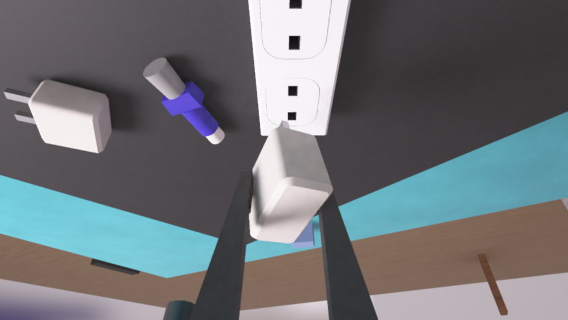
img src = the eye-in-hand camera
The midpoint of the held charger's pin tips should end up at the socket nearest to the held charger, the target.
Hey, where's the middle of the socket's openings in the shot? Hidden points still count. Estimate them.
x=292, y=104

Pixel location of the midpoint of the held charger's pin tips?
x=275, y=138

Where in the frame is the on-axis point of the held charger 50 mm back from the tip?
x=287, y=204

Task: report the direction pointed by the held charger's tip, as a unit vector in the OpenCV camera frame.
[-0.14, -0.68, 0.72]

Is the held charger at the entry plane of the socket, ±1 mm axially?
no

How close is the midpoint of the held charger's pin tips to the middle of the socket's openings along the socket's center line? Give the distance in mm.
26 mm

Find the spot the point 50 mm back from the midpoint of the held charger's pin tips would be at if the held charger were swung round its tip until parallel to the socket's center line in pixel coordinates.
x=275, y=216

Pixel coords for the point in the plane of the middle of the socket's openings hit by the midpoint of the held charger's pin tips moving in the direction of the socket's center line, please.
x=276, y=107

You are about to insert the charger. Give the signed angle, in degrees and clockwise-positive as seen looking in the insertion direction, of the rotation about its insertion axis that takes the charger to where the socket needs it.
-24.0°

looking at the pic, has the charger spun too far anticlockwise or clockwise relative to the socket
clockwise

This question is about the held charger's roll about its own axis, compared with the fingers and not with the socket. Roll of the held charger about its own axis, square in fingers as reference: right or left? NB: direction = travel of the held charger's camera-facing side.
right

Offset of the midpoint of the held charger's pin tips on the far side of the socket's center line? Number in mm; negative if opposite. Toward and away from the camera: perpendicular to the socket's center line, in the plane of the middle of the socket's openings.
3

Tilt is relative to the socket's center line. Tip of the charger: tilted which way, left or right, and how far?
7.4° to the left

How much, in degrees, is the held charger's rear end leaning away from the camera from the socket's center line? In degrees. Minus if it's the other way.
-11.1

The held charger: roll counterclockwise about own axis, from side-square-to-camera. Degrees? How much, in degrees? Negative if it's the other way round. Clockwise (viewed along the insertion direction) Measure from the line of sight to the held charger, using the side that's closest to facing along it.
-30.2
